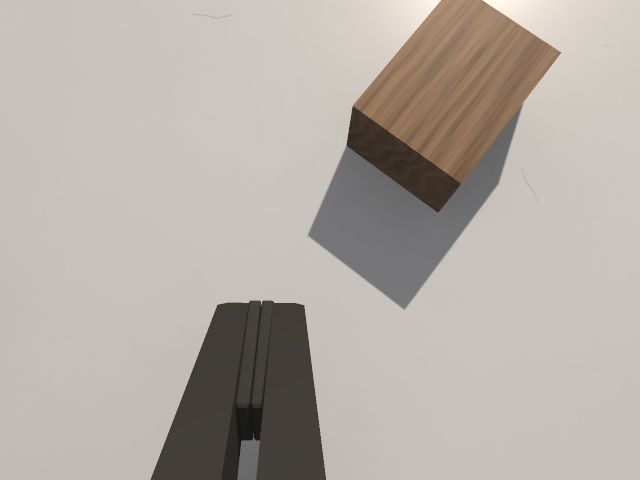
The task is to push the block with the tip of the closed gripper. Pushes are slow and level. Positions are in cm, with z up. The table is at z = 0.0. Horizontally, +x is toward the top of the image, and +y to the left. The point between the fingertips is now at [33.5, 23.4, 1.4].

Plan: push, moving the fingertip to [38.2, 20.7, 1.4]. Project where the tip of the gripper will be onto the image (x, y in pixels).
[389, 104]

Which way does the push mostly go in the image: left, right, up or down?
up

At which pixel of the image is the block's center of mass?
[446, 102]

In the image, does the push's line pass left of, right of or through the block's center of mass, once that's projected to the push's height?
Left of it

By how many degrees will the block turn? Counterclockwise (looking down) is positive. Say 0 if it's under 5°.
-11
